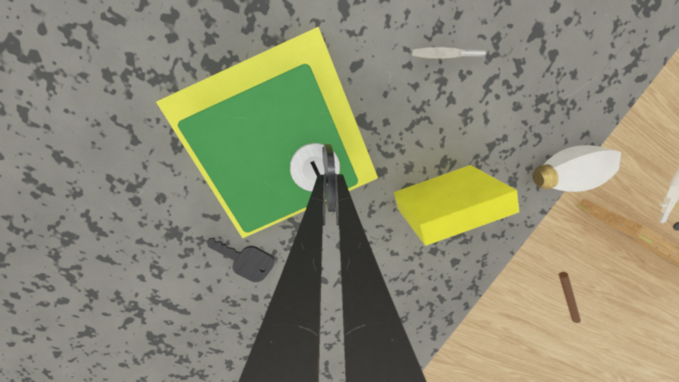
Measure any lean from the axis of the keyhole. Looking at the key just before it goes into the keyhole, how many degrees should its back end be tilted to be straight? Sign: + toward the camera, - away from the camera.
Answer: +2°
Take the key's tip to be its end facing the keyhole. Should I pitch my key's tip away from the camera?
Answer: Yes.
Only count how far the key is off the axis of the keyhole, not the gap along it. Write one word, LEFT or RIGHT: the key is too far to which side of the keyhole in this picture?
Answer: RIGHT
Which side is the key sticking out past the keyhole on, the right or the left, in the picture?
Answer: right
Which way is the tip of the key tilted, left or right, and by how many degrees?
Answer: Right, 2 degrees
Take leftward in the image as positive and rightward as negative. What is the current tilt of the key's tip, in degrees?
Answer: -2°
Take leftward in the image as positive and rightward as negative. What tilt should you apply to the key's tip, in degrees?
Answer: 2°
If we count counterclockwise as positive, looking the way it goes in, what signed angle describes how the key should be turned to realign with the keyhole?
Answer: 22°
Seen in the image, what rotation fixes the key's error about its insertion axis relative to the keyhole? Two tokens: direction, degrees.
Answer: anticlockwise 22
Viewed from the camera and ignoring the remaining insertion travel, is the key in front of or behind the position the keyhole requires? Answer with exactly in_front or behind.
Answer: in_front
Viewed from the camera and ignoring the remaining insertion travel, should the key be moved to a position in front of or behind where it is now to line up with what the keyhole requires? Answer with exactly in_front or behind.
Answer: behind
